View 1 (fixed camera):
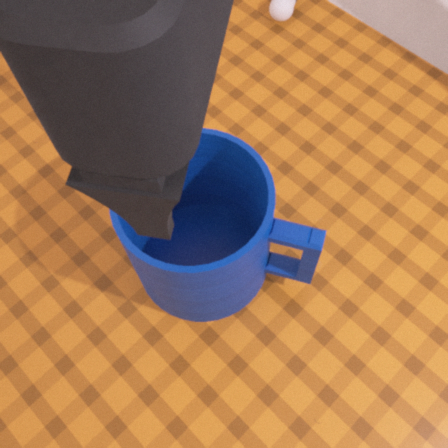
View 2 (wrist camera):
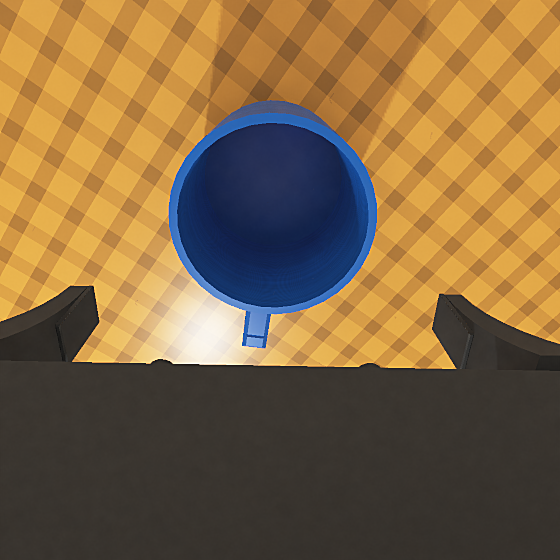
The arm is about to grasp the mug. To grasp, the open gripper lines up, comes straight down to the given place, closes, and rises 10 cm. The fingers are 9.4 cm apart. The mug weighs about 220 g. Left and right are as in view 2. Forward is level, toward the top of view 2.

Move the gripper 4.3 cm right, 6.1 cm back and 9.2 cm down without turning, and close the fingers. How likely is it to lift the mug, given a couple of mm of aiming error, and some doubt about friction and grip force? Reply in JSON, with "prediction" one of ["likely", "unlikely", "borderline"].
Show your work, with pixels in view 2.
Open fingertips: [264, 322] and [441, 325]
Their height above the table: 5.5 cm
Way in: a finger hits the mug at [262, 346].
Answer: {"prediction": "unlikely"}
